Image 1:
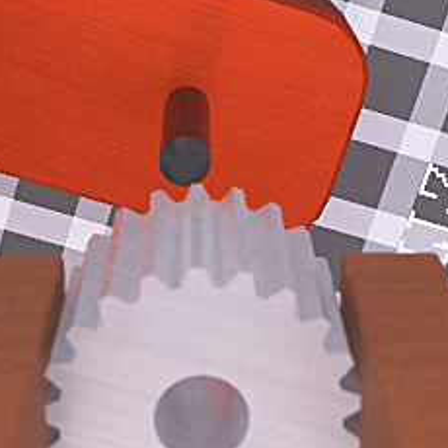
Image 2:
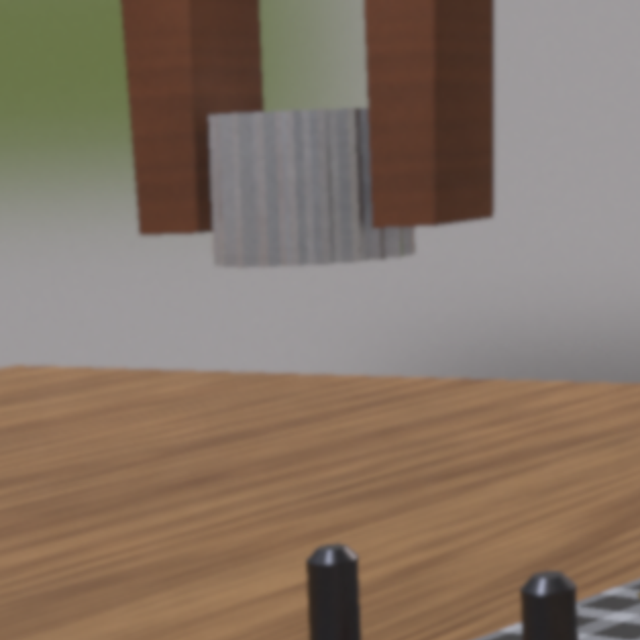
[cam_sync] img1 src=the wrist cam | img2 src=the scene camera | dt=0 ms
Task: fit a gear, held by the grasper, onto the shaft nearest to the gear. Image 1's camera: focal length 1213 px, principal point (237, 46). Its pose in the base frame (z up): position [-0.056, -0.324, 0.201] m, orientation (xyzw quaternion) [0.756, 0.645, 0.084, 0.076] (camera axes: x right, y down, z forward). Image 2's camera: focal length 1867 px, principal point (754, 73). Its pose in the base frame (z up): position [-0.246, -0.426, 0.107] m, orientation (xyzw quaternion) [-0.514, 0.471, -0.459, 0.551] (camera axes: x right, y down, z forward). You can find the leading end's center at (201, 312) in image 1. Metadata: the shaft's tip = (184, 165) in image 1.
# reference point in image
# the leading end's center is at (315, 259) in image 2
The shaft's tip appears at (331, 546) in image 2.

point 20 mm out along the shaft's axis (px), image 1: (182, 222)
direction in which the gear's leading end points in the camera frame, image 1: [-0.03, -0.22, 0.97]
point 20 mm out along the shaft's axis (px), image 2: (325, 395)
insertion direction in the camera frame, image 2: [0.05, 1.00, -0.03]
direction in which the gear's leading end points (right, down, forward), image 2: [0.05, 1.00, -0.03]
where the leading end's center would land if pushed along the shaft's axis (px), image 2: (327, 542)
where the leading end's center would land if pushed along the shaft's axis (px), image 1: (201, 183)
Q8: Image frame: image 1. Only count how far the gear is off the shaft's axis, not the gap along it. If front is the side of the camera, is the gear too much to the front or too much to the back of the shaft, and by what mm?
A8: Too much to the back, 2.4 mm.
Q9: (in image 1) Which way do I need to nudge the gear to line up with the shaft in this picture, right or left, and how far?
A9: Left, 2.1 mm
